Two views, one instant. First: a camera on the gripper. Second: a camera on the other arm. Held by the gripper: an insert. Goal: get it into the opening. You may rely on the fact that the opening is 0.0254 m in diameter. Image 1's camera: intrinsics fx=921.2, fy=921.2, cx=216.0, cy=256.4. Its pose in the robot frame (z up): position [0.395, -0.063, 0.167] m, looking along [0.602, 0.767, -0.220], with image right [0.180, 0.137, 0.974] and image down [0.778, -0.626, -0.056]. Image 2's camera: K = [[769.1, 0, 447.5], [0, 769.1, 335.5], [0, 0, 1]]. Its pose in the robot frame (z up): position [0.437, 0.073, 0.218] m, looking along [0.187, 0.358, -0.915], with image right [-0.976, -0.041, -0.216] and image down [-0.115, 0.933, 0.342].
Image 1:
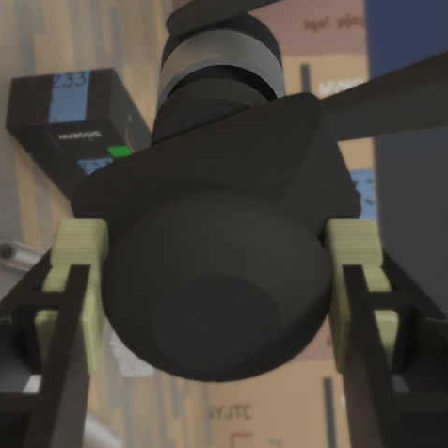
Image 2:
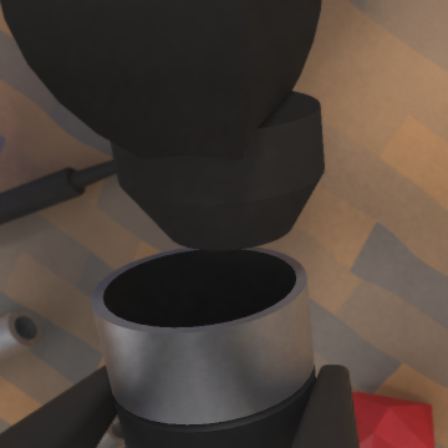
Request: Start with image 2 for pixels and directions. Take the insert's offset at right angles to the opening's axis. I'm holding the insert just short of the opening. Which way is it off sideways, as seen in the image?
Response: Right.
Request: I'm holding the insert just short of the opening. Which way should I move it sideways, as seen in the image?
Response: Left.
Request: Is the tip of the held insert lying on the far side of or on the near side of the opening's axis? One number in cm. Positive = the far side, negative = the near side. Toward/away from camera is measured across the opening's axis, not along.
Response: -0.2
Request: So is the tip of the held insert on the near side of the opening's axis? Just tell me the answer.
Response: yes
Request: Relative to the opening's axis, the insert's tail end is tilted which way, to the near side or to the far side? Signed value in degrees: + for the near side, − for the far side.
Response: 0
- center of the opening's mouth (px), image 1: (222, 119)
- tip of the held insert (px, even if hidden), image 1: (216, 117)
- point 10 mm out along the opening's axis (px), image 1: (222, 143)
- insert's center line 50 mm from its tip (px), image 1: (216, 272)
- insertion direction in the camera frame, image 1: [0.00, -0.61, 0.79]
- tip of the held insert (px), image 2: (231, 227)
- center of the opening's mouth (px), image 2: (202, 283)
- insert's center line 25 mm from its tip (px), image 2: (204, 22)
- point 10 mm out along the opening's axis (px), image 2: (191, 214)
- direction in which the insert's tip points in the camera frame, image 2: [-0.01, 0.88, 0.48]
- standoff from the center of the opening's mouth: 0.9 cm
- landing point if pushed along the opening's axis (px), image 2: (239, 287)
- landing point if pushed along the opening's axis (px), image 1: (216, 97)
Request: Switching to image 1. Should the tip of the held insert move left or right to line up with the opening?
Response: right
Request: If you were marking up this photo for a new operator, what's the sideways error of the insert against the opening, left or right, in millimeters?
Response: Left, 1 mm
